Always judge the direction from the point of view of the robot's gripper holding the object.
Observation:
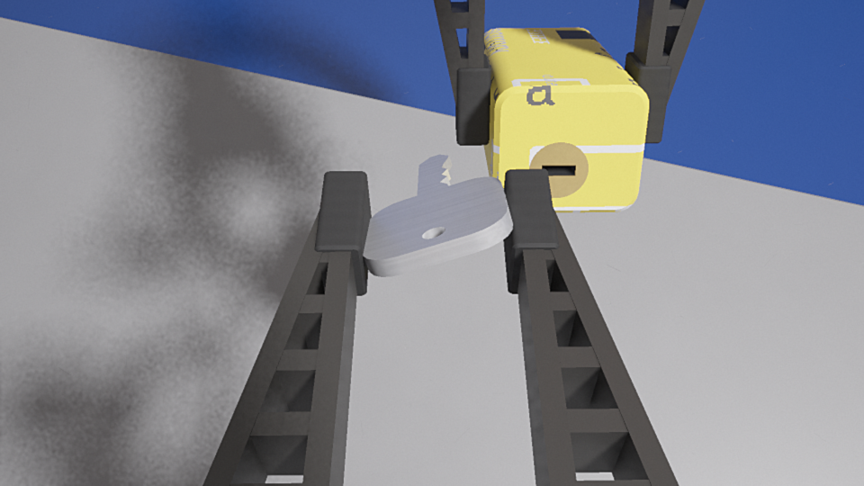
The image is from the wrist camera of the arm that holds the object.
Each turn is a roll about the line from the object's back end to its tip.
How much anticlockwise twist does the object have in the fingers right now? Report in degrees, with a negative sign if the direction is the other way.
18

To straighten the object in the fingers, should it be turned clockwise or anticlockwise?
clockwise

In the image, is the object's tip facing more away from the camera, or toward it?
away
